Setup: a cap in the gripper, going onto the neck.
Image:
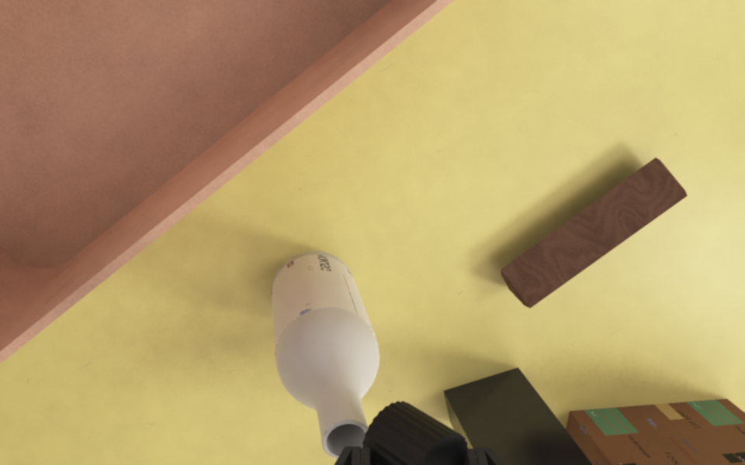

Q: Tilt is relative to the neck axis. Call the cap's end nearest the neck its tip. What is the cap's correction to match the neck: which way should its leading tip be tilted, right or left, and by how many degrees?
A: Right, 31 degrees

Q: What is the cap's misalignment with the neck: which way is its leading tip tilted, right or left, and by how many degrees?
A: Left, 31 degrees

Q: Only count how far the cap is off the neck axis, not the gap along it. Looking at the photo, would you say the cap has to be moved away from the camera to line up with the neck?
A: Yes

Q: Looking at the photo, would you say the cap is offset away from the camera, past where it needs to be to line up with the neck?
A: No

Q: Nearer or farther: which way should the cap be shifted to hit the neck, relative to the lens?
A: Farther

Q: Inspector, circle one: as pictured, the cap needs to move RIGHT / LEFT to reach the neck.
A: Left

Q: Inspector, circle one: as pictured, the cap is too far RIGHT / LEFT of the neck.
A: Right
